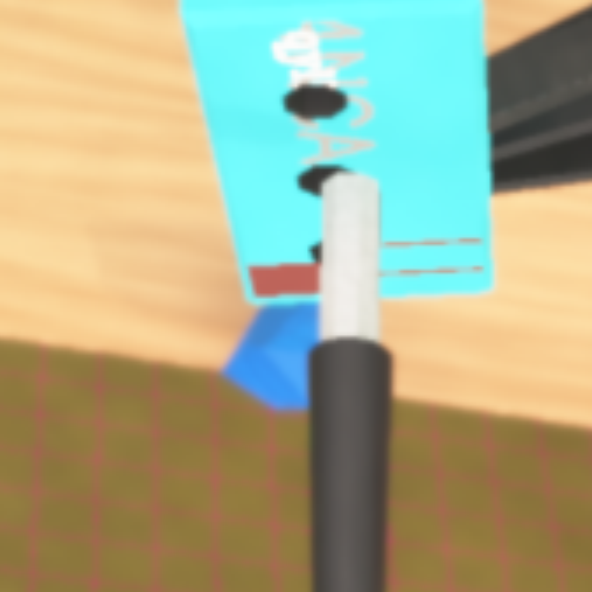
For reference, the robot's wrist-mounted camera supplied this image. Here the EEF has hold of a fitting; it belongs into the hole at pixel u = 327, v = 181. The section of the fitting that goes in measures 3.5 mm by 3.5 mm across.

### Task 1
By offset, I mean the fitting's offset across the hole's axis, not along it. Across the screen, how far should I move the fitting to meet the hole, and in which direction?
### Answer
1.5 mm to the left
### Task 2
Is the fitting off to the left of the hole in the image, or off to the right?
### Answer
It's off to the right.
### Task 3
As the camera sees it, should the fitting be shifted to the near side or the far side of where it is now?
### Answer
the far side
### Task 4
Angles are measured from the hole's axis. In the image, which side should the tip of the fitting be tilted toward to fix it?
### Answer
Left
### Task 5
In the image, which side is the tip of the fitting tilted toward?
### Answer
Right
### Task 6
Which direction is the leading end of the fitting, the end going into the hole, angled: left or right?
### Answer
right
